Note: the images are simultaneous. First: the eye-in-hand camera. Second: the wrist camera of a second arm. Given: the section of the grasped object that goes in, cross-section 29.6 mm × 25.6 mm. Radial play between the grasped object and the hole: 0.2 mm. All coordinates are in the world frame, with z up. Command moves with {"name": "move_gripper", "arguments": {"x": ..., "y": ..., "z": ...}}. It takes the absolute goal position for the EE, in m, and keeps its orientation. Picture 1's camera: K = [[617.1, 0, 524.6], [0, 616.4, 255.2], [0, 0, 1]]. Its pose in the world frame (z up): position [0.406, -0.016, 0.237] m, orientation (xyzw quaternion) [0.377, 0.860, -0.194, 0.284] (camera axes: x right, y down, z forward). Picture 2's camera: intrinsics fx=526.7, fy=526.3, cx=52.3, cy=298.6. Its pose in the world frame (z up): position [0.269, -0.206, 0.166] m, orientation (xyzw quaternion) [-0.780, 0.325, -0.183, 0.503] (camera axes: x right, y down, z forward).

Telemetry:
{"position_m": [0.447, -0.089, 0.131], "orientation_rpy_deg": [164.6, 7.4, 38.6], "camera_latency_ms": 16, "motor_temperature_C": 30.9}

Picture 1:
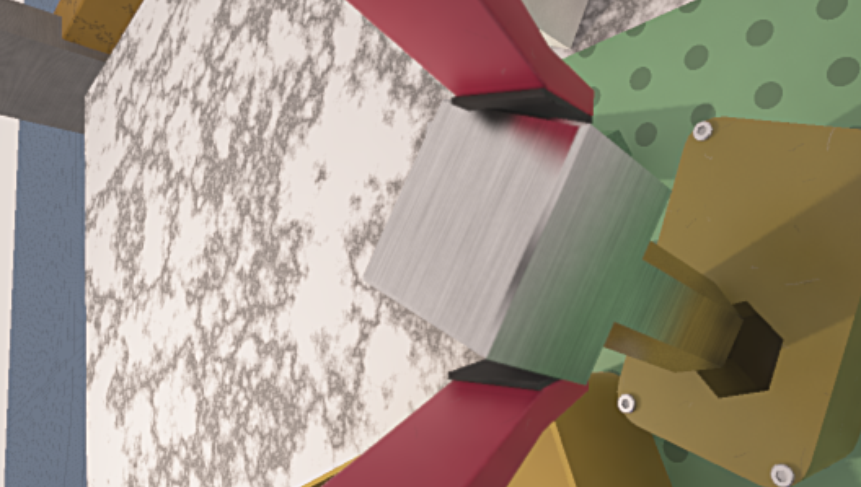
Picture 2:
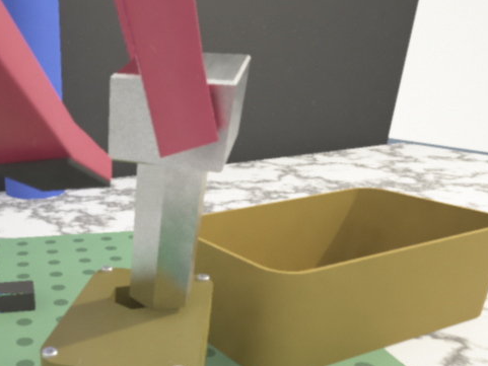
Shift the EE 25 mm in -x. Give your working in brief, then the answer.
Now at [0.447, -0.089, 0.131]
Move by [-0.025, 0.000, 0.000]
x: 0.447 - 0.025 = 0.422
y: -0.089 + 0.000 = -0.089
z: 0.131 + 0.000 = 0.131
Answer: {"name": "move_gripper", "arguments": {"x": 0.422, "y": -0.089, "z": 0.131}}
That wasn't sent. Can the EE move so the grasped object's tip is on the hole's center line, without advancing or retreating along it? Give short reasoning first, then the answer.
Now at [0.447, -0.089, 0.131]
Move by [-0.002, 0.011, 0.000]
x: 0.447 - 0.002 = 0.445
y: -0.089 + 0.011 = -0.078
z: 0.131 + 0.000 = 0.131
Answer: {"name": "move_gripper", "arguments": {"x": 0.445, "y": -0.078, "z": 0.131}}
